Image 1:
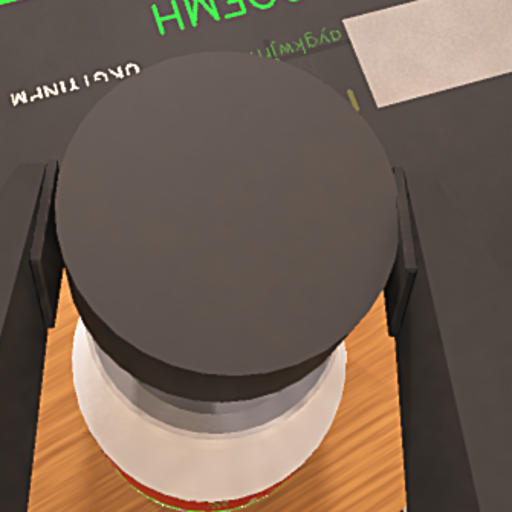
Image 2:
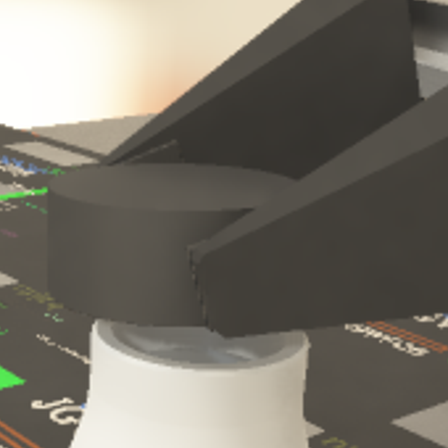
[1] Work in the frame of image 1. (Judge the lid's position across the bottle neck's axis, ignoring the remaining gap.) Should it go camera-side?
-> Yes.
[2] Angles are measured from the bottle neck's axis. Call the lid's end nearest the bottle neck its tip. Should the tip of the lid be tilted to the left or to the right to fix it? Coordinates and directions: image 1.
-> The tip should be tilted to the right.
